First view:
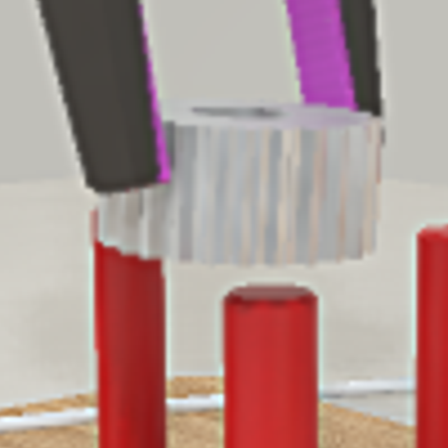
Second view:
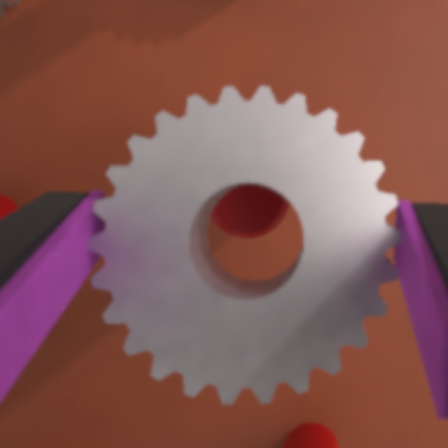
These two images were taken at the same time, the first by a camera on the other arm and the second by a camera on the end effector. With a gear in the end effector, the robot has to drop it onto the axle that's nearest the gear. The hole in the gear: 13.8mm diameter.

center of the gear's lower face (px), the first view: (236, 240)
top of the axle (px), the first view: (270, 291)
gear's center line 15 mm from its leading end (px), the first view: (241, 129)
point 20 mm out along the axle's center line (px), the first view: (270, 142)
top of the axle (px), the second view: (247, 195)
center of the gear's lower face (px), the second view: (256, 230)
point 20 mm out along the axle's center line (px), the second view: (236, 207)
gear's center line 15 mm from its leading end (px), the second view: (248, 239)
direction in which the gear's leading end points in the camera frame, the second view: [-0.04, 0.14, 0.99]
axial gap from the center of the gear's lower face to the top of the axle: 6.7 mm
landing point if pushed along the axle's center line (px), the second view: (259, 225)
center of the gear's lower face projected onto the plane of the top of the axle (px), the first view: (236, 289)
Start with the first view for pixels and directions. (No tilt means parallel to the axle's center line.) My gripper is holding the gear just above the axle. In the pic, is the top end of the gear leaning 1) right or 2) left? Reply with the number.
1
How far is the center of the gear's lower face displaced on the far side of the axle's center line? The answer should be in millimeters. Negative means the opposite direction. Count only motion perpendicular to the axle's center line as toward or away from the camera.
+1.4
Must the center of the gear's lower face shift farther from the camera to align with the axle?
no
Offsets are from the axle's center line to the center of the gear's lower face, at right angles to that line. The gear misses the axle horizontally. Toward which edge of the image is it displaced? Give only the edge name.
left
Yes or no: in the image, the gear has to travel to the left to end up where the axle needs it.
No
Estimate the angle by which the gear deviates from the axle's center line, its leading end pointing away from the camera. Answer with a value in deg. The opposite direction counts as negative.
+1
